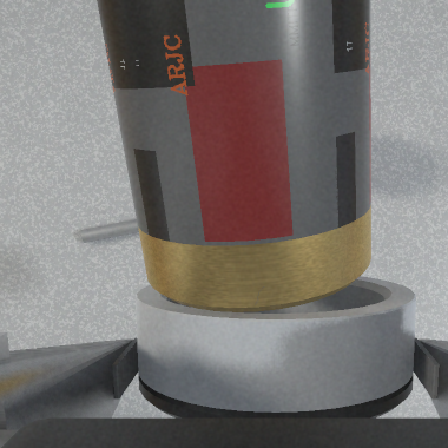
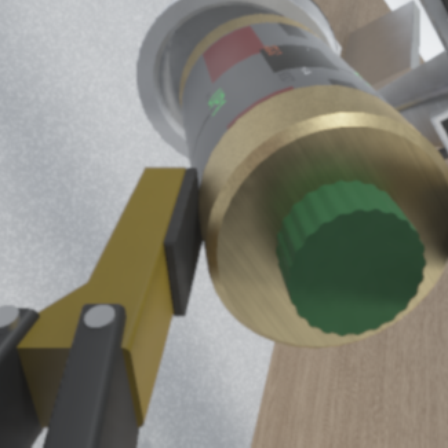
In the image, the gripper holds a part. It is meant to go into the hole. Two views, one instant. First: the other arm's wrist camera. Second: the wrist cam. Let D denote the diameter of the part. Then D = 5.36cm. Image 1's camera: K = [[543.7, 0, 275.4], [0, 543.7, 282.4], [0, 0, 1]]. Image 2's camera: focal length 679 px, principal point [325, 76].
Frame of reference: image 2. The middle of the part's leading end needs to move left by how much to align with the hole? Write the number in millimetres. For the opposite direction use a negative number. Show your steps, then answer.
Leading end at [260, 90], hole at [237, 83]
Gap along the axis ≈ 6.9 mm
Pushed straight in, it lands at [261, 83]
Its miss has a component of 22.9 px right
Scale that way ≈ 2.9 px/mm
Offset = 22.9 / 2.9 = 7.9 mm
=> 7.9

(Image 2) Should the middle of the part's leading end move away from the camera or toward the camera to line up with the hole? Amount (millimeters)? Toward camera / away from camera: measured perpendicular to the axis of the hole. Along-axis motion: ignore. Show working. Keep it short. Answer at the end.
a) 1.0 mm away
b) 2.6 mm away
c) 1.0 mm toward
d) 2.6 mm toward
Image 2: leading end at [260, 90], hole at [237, 83]
Image 1: leading end at [259, 266], hole at [275, 289]
Let g be the gap along the axis, d the offset away from image 2's camera, and s the offset to the right in image 2
s ≈ 7.9 mm
In image 2 it looks -0.1 mm out along the axis: 0.38 g + 0.93 d - 0.04 s = -0.1
In image 1 it looks 5.6 mm out along the axis: 0.99 g + 0.12 d - 0.12 s = 5.6
Solving: g = 6.9 mm, d = -2.6 mm
=> b

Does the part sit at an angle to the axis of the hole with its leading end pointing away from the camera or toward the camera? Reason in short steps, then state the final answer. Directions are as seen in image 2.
Leading end at [260, 90]
50 mm back along its center line: [290, 146]
If it were straight, that would be at [243, 159]
The difference has a component of 21.3 px toward the camera
At about 3.34 px/mm, that's 21.3 / 3.34 = 6.4 mm
Its rear end leans asin(6.4 / 50) = 7° that way, so its leading end points away from the camera
=> Away
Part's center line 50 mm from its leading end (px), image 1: [239, 42]
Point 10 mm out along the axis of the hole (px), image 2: [234, 94]
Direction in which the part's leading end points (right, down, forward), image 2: [-0.25, -0.28, 0.93]
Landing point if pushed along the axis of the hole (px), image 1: [259, 294]
